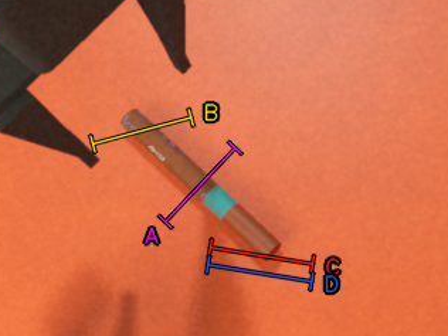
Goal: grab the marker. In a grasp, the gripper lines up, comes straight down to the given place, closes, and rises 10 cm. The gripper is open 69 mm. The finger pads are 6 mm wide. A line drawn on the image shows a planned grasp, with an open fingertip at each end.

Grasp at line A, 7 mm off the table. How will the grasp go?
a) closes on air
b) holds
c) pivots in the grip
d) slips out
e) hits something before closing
b
